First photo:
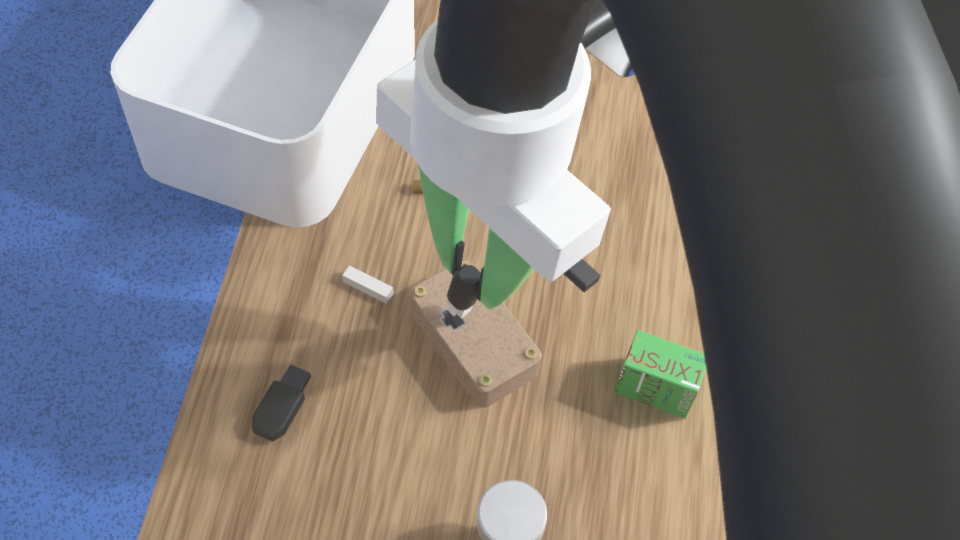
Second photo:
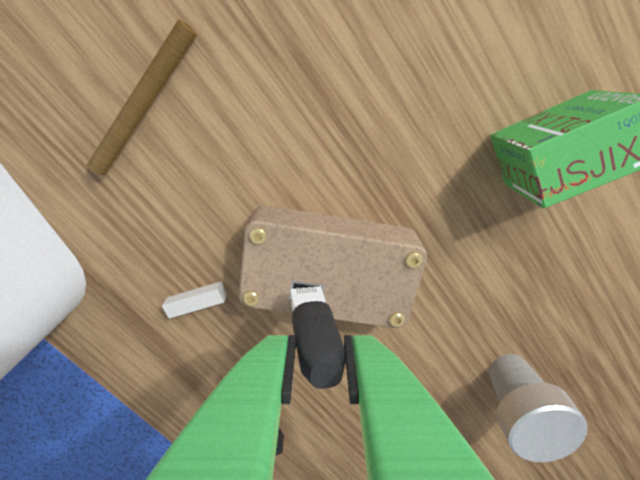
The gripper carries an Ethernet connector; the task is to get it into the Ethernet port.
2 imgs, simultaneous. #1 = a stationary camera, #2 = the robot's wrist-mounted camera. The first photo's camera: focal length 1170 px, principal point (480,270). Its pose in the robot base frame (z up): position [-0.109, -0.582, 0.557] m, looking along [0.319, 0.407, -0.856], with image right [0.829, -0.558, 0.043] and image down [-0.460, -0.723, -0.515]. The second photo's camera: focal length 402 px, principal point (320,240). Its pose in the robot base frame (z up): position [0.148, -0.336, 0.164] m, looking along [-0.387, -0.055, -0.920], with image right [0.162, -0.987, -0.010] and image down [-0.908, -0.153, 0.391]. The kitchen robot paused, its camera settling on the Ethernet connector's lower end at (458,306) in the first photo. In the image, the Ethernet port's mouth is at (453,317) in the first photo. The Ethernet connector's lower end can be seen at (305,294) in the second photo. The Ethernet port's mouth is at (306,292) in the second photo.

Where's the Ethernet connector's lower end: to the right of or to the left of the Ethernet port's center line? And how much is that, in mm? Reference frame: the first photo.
right, 2 mm
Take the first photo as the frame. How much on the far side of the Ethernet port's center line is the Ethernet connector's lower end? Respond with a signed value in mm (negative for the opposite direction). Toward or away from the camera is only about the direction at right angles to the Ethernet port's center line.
2
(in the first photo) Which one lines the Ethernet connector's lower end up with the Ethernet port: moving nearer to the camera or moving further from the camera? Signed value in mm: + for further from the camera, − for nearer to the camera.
-2
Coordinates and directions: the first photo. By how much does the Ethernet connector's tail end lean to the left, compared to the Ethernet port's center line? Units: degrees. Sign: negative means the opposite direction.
-6
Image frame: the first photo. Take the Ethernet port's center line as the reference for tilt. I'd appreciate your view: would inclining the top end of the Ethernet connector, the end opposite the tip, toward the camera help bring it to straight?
No
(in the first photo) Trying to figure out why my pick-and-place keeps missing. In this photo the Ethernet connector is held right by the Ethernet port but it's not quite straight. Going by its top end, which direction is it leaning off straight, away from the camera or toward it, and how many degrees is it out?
Toward the camera, 8°
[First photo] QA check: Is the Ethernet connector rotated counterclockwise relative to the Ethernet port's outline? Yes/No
Yes
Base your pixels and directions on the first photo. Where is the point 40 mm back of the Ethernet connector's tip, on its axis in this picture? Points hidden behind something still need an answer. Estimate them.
(468,278)
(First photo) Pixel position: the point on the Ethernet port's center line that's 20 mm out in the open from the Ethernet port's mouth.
(454,298)
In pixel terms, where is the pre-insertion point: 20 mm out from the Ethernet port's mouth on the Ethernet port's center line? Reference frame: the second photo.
(304,320)
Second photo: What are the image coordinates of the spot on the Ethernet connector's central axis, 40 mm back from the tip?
(324,365)
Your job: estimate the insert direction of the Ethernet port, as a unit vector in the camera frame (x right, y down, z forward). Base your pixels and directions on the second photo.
[0.01, -0.39, 0.92]
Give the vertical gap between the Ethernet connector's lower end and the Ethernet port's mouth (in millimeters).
8 mm
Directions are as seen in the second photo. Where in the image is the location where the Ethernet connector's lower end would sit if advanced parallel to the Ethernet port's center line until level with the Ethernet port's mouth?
(306,285)
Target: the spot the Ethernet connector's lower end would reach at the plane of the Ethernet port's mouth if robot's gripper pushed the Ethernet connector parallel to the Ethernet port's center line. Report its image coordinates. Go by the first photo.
(457,314)
